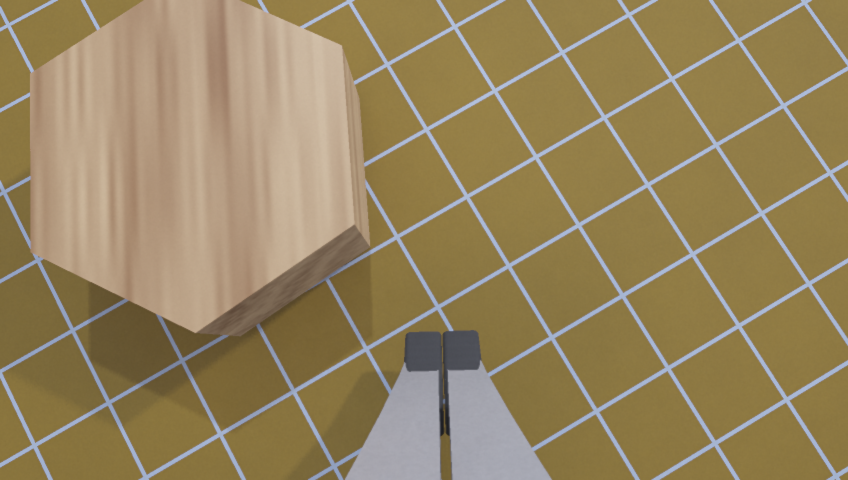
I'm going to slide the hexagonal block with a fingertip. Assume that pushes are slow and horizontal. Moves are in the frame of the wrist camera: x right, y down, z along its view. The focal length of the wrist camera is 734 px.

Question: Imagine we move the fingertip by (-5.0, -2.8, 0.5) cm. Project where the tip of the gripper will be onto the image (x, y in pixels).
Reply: (213, 213)

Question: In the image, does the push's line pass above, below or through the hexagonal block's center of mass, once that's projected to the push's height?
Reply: Below it

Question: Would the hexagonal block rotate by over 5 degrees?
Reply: Yes

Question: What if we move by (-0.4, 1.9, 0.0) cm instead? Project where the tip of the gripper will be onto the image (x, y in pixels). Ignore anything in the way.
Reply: (425, 434)
